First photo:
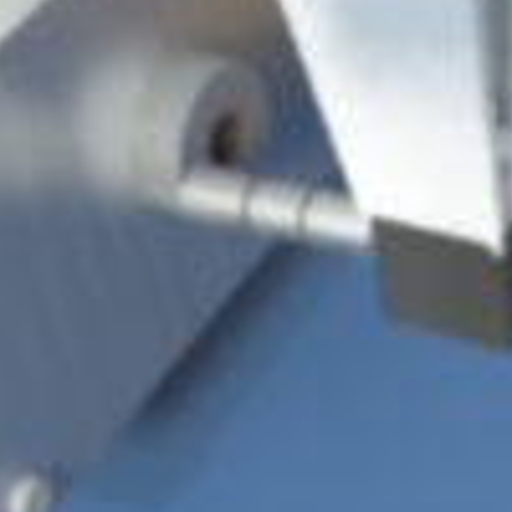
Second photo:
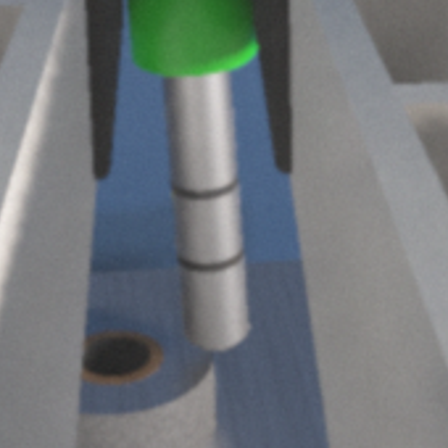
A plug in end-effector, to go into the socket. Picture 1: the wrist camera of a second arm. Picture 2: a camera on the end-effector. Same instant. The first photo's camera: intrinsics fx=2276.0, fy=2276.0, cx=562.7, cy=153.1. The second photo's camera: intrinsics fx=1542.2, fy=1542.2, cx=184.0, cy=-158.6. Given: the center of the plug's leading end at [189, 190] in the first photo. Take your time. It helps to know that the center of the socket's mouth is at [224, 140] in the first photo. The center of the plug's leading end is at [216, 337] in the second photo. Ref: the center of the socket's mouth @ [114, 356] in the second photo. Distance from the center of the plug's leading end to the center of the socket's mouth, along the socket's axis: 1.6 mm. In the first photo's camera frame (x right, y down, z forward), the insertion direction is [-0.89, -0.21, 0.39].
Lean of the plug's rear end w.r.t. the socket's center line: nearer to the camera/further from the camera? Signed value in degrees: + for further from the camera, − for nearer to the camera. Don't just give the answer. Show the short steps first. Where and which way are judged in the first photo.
If it were straight, the plug would be seen about 58° from end-on
It's seen about 59° from end-on
Its rear end leans 59 - 58 = 1° further from the camera, so its tip points nearer to the camera
Answer: 1
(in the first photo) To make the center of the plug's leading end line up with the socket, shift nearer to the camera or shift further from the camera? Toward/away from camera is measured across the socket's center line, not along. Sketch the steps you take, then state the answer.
The first photo: tip at [189, 190], socket at [224, 140]
The second photo: tip at [216, 337], socket at [114, 356]
Let g be the gap along the axis, d the offset away from the first photo's camera, and s the offset downward in the first photo
s ≈ 6.8 mm
In the first photo it looks -2.5 mm out along the axis: 0.85 g + 0.52 d - 0.01 s = -2.5
In the second photo it looks 10.0 mm across the axis (right is positive): -0.69 d + 0.72 s = 10.0
Solving: g = 1.7 mm, d = -7.4 mm
Answer: further
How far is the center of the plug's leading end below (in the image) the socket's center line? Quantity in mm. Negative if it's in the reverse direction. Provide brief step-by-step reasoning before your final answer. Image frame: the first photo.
Tip at [189, 190], socket at [224, 140]
Gap along the axis ≈ 1.6 mm
Pushed straight in, it lands at [178, 187]
Its miss has a component of 57.0 px toward the bottom of the picture
Scale that way ≈ 8.34 px/mm
Offset = 57.0 / 8.34 = 6.8 mm
Answer: 6.8
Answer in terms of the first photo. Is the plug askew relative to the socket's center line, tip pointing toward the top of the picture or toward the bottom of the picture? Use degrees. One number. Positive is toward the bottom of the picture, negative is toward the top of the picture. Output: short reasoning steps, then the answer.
Tip at [189, 190]
20 mm back along its center line: [337, 220]
If it were straight, that would be at [334, 229]
The difference has a component of 8.9 px toward the top of the picture
At about 8.72 px/mm, that's 8.9 / 8.72 = 1.0 mm
Its rear end leans asin(1.0 / 20) = 3° that way, so its tip points toward the bottom of the picture
Answer: 3
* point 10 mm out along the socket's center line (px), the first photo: [294, 158]
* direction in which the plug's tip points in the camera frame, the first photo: [-0.91, -0.17, 0.38]
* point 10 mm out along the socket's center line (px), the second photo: [110, 263]
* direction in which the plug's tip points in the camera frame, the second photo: [0.08, 0.96, 0.26]
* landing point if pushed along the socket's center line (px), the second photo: [217, 352]
